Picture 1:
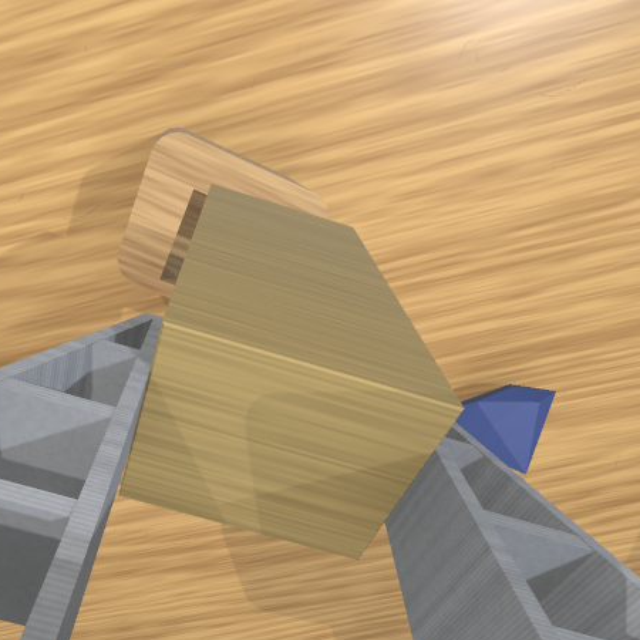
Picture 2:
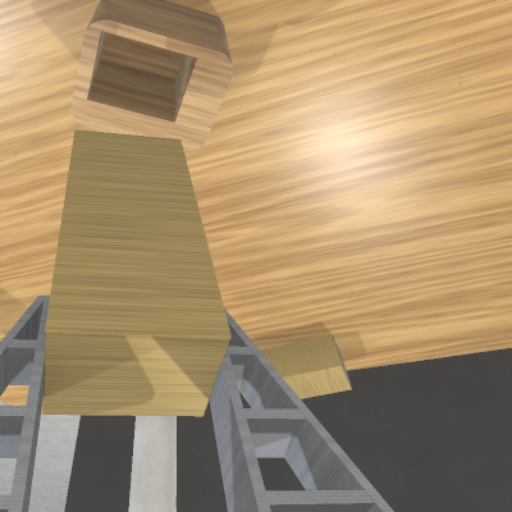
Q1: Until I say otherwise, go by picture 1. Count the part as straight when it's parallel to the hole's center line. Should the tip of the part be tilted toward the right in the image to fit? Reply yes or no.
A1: no

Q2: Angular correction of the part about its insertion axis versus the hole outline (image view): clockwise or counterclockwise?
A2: clockwise

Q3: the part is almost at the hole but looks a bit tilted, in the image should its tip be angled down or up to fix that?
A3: its tip should be angled down.

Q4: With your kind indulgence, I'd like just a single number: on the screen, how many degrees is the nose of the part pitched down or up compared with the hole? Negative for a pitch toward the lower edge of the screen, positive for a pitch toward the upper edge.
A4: +3°

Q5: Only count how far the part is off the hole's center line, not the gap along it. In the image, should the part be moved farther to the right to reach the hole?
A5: No

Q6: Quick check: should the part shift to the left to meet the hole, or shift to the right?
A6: It should shift to the left.

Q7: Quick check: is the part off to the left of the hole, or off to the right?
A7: It's off to the right.

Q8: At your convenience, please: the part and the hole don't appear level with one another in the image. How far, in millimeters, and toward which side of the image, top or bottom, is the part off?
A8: Toward the top, 11.9 mm

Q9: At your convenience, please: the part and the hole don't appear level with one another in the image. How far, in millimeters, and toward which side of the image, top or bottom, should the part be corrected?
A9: Toward the bottom, 11.9 mm
